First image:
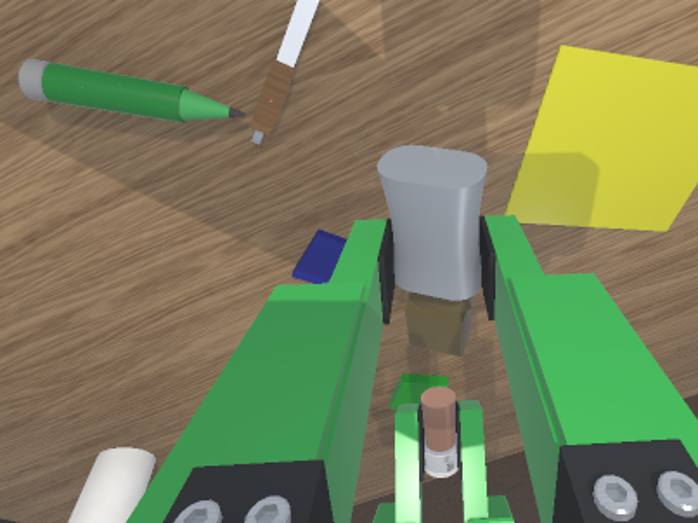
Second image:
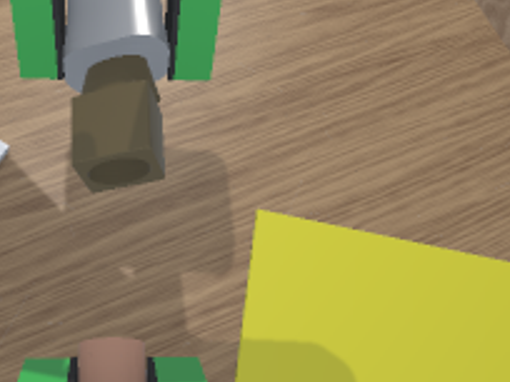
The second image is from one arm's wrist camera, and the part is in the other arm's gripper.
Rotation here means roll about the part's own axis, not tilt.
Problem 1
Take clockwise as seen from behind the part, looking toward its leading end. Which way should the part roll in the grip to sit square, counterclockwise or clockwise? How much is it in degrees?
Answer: counterclockwise, 19.0°
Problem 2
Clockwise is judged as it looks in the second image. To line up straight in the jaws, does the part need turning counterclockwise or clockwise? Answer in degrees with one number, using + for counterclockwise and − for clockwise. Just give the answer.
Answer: -19.0
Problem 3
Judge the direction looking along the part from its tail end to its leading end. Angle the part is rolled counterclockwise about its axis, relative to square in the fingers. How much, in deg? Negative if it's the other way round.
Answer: -19.0
